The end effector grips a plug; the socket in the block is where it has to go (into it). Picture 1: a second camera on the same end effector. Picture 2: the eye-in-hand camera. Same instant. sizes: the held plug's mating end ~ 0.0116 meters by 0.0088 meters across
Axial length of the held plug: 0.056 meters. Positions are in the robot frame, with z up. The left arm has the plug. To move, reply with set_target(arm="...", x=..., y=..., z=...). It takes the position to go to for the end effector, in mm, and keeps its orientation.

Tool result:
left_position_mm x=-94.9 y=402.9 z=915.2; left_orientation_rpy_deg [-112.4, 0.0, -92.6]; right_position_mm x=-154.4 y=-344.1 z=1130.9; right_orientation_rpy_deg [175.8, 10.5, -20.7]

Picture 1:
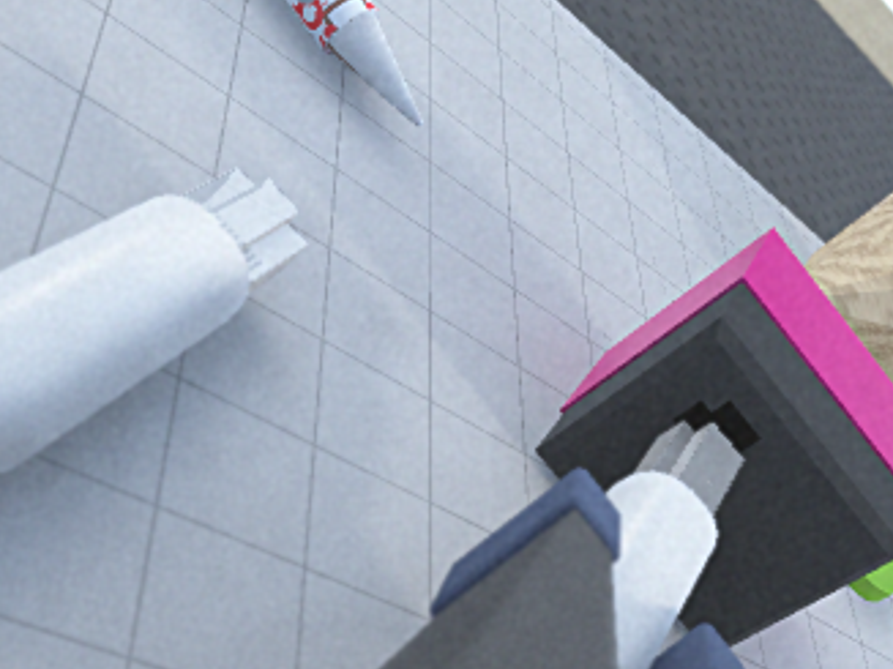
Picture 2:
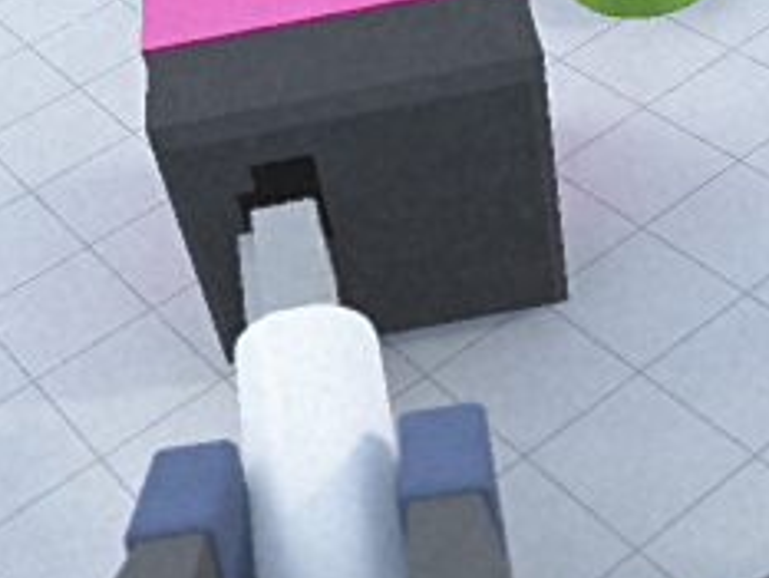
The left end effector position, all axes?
x=-94.9 y=402.9 z=915.2
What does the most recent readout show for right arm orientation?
[175.8, 10.5, -20.7]
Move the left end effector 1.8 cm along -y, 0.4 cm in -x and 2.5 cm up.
set_target(arm="left", x=-98.9, y=384.9, z=940.2)
